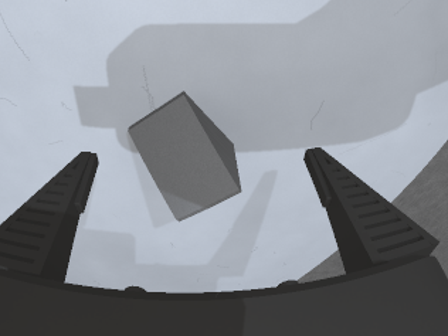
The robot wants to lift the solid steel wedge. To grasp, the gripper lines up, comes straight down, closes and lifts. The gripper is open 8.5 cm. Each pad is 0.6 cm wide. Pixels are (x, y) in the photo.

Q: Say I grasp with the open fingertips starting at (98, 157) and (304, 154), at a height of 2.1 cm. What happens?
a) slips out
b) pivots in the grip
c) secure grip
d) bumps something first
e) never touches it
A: a
